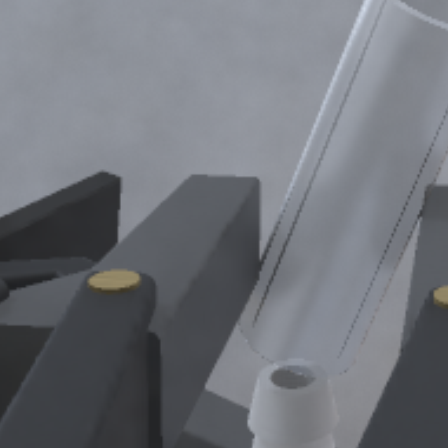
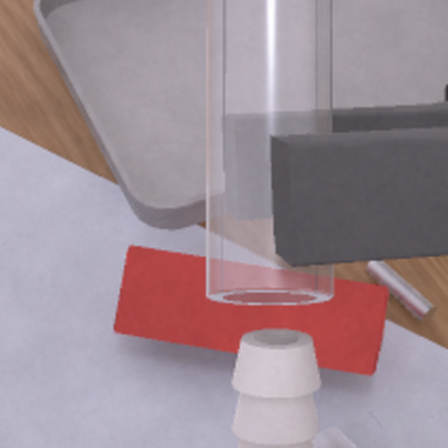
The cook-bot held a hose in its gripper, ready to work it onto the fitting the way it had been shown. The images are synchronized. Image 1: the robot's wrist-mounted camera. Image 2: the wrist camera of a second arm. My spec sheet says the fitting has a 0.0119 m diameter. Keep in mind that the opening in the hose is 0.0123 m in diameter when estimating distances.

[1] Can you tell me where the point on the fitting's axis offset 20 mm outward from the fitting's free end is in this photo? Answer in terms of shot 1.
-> (293,234)
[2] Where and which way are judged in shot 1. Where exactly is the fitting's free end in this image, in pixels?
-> (293,377)
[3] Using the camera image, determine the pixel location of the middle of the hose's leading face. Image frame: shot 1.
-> (297,336)
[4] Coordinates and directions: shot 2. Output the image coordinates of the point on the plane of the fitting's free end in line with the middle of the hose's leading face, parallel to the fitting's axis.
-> (269,337)
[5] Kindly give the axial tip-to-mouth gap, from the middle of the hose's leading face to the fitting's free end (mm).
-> 5.4 mm
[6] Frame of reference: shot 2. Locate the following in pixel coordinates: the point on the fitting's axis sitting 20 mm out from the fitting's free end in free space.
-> (278,185)
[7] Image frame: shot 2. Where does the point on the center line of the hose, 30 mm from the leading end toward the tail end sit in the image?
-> (269,70)
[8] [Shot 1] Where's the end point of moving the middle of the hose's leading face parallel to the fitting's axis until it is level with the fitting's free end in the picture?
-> (297,373)
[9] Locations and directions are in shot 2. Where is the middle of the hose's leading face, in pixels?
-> (269,298)
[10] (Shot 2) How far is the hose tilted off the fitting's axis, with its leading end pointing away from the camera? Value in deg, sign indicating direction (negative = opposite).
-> -21
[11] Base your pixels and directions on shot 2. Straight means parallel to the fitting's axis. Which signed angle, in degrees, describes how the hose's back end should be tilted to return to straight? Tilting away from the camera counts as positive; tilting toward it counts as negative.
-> -21°
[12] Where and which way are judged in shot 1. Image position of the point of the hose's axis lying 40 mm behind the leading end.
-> (410,69)
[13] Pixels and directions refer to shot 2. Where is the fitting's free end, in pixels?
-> (276,338)
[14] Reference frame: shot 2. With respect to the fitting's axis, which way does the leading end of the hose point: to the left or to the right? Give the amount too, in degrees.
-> right, 1 degree
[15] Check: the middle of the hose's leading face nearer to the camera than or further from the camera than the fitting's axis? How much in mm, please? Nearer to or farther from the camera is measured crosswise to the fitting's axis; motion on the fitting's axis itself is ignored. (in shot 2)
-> further, 0.2 mm
